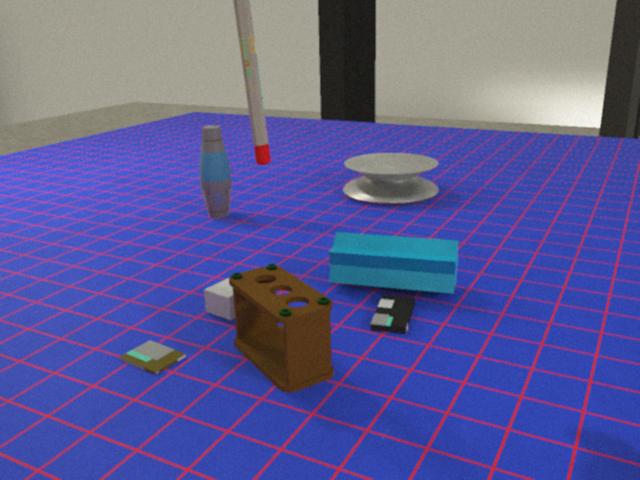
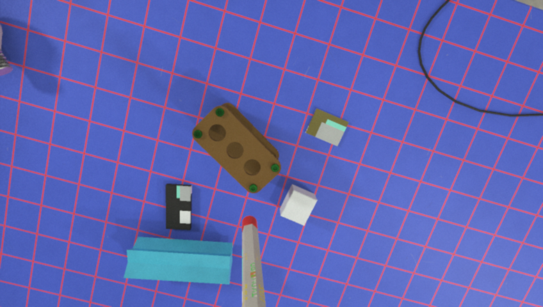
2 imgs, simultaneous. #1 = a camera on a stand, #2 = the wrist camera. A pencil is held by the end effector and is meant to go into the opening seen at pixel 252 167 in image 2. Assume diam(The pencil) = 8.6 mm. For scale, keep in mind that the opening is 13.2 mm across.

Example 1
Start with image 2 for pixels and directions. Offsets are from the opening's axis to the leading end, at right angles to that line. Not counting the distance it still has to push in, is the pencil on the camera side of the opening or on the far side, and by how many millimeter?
On the far side, 14.2 mm.

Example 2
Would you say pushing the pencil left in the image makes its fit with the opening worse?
No

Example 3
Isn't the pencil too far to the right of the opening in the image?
Yes

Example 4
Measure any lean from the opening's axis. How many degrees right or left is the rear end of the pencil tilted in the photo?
4° right.

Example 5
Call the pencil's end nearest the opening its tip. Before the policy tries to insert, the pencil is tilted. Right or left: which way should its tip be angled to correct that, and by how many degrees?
Right, 4 degrees
